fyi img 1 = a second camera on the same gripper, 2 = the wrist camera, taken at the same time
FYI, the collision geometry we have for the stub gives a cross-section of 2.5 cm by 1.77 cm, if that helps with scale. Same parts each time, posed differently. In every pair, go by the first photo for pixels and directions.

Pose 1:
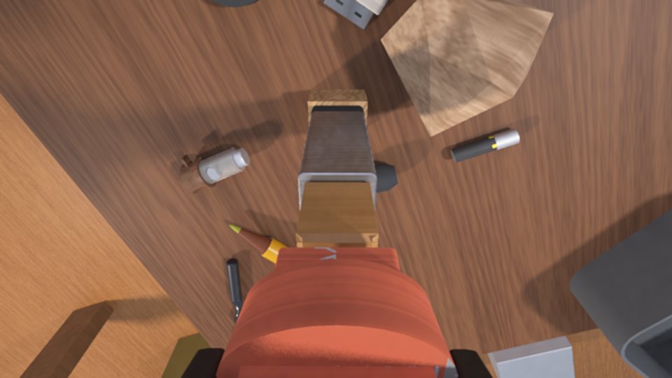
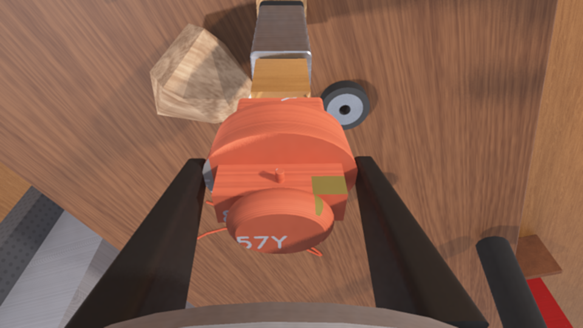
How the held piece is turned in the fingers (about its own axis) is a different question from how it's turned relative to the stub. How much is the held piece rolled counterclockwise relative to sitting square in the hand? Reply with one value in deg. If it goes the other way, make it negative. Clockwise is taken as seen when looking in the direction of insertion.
0
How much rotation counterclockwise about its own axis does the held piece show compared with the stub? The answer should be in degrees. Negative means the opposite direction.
0

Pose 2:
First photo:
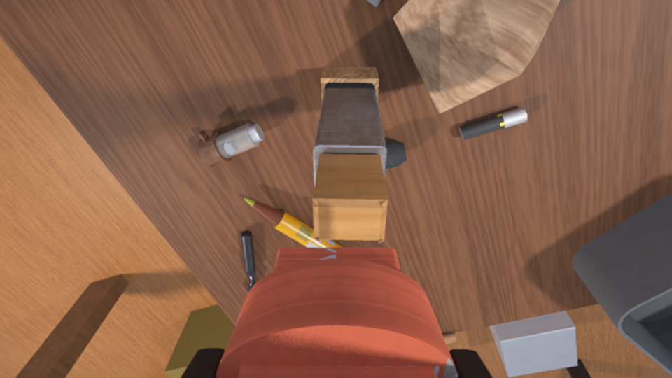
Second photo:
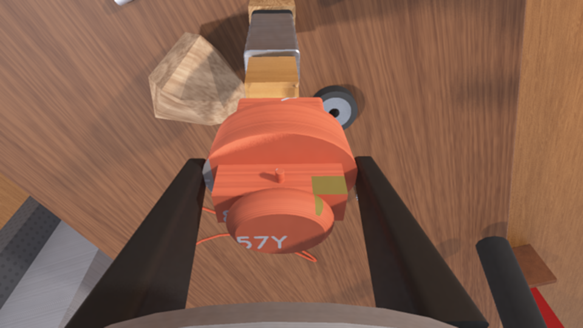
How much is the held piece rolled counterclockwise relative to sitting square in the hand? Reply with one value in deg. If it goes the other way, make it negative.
0
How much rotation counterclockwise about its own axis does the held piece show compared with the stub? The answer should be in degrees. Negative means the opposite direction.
0

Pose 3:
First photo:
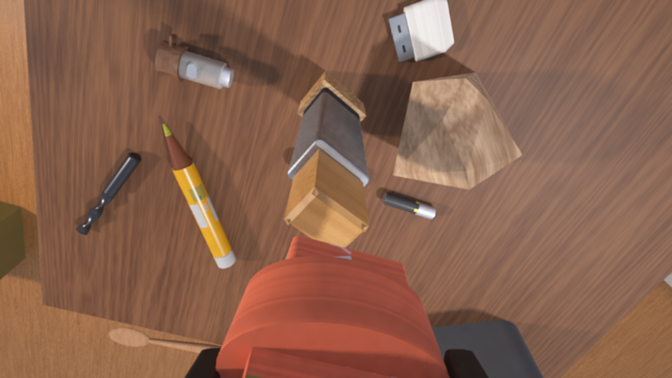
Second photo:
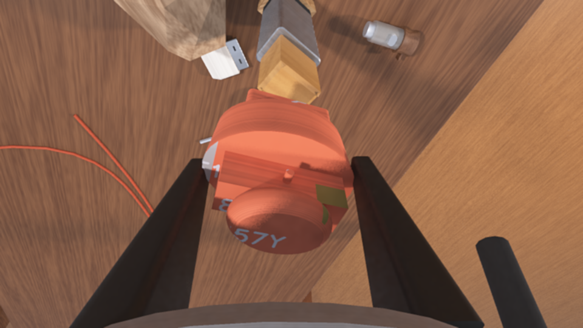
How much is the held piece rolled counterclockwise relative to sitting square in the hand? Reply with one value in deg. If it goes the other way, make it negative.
-18
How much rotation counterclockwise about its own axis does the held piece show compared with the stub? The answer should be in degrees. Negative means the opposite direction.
22

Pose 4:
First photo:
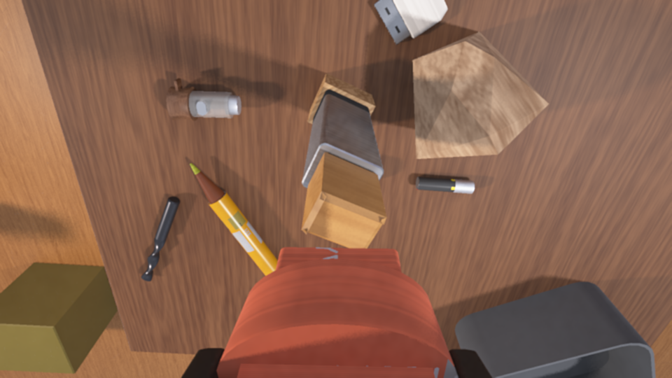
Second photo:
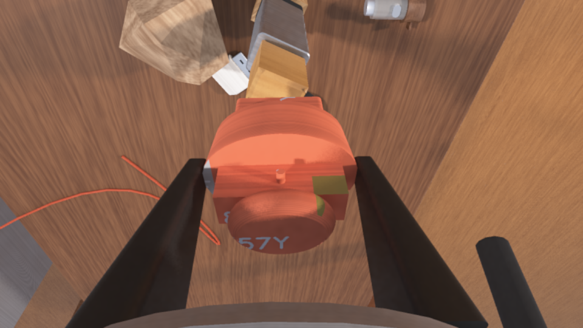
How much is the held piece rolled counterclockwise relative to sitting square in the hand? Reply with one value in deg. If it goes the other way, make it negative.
0
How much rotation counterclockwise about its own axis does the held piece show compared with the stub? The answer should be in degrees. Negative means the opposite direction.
25
